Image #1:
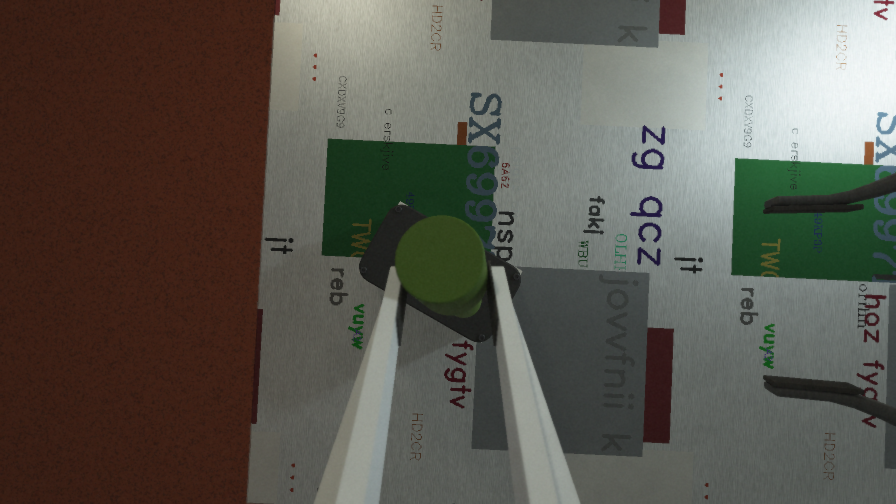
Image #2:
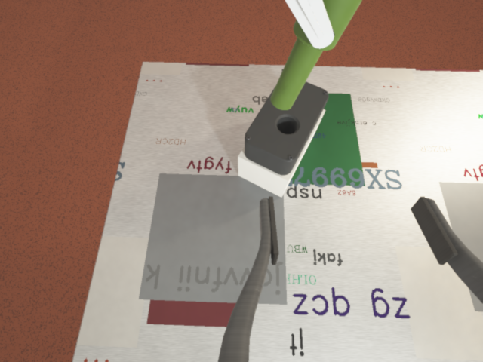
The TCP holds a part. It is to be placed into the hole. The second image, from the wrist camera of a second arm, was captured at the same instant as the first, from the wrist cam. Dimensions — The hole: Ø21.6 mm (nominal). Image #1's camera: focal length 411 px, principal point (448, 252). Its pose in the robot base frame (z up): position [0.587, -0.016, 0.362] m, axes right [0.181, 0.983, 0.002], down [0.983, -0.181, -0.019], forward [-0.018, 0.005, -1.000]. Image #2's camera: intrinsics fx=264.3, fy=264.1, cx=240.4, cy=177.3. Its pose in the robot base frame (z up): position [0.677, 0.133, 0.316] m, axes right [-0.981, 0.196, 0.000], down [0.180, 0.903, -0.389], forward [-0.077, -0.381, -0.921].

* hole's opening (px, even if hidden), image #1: (457, 276)
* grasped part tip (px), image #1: (463, 299)
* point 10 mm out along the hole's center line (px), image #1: (458, 276)
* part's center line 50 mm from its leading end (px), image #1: (454, 283)
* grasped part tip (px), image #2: (281, 101)
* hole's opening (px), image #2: (287, 124)
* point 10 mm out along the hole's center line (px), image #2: (289, 118)
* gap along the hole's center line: 38.7 mm
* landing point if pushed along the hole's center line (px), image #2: (275, 126)
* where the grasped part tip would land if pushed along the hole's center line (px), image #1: (461, 294)
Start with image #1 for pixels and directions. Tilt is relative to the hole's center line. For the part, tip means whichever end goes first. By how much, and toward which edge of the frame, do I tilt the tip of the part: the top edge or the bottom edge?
14.0° toward the top edge
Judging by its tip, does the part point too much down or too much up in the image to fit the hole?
down
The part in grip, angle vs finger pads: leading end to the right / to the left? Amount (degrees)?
right, 7.2°
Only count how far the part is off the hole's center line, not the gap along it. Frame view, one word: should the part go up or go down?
up
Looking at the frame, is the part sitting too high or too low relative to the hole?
Too low
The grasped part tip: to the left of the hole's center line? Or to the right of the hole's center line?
right
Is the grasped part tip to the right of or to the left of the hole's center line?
right
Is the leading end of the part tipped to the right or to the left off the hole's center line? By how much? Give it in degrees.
right, 7.2°
